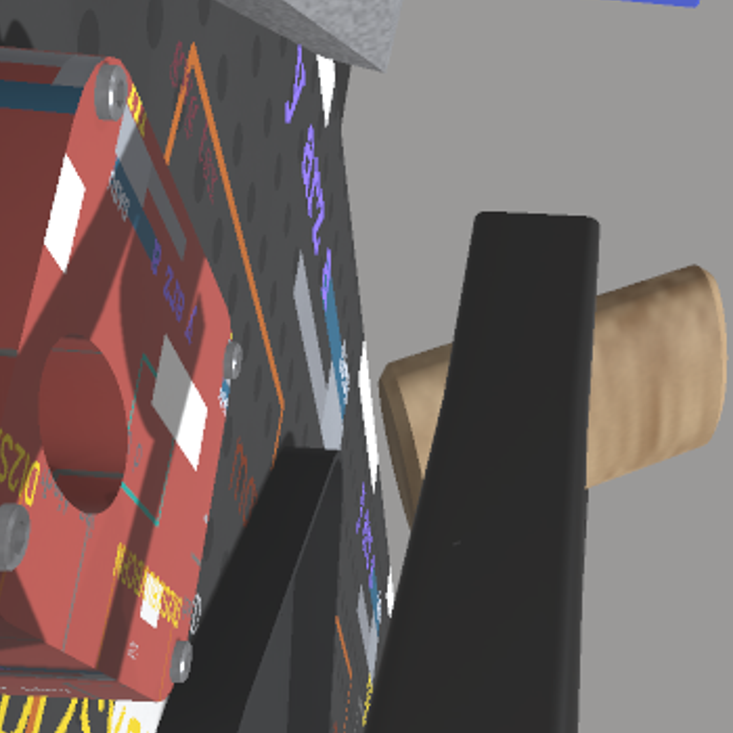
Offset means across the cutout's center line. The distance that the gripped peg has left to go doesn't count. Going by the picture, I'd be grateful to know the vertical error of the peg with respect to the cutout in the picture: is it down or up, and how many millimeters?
Down, 1.4 mm

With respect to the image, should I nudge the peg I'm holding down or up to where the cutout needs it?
up

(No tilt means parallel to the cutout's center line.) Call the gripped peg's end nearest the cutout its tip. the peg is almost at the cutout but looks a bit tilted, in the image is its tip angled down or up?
its tip is angled down.

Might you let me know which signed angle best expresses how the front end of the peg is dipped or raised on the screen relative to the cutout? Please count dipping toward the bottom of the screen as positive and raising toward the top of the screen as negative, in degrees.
+23°

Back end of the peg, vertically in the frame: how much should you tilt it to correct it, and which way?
23°, down

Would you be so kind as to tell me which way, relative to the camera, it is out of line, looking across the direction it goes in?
Away from the camera

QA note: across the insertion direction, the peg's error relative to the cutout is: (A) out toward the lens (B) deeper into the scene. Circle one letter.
B

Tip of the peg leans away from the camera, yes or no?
No

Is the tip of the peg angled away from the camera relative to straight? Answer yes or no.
no
